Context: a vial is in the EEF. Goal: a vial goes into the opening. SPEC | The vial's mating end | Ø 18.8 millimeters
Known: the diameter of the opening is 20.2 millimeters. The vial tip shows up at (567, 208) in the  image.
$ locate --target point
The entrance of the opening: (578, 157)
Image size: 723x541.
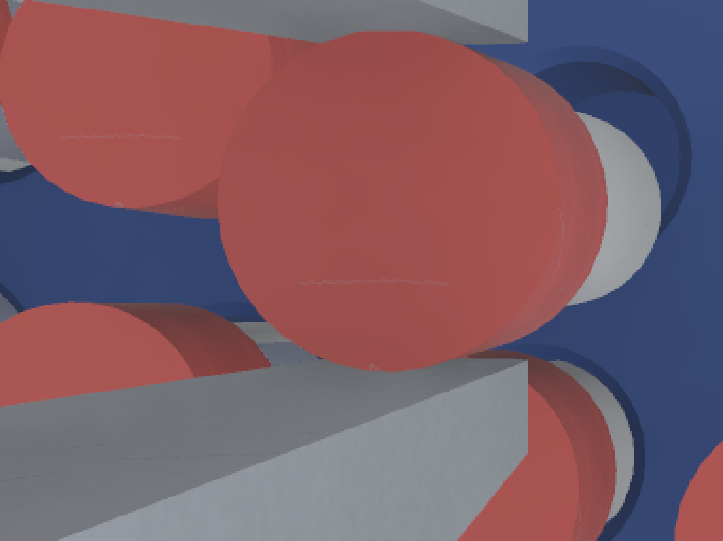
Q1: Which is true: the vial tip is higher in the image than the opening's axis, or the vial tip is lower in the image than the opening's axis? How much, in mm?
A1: Lower, 5 mm
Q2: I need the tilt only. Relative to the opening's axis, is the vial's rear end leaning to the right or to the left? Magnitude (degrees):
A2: 0°
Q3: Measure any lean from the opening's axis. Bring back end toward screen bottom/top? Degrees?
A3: Toward screen top, 3°
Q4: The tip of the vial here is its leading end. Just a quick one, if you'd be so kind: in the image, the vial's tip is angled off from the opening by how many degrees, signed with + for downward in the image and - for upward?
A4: -3°
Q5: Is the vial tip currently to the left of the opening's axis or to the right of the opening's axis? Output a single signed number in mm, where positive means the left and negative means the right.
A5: 0
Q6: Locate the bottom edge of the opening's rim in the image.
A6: (576, 257)
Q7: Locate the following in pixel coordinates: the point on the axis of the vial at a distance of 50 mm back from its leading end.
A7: (390, 200)
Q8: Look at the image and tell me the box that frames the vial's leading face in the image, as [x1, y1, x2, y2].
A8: [482, 123, 653, 293]
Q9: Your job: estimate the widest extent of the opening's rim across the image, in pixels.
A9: 200 px
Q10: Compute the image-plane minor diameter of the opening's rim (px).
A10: 195 px
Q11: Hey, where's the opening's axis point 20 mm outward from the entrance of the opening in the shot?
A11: (526, 135)
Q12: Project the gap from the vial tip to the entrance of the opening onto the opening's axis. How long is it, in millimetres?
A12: Hard to tell from nearly end-on: roughly 0 to 16 mm. A look from the side would settle it.
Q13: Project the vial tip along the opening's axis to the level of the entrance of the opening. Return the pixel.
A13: (574, 210)
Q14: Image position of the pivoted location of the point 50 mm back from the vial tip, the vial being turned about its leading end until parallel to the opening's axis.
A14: (390, 157)
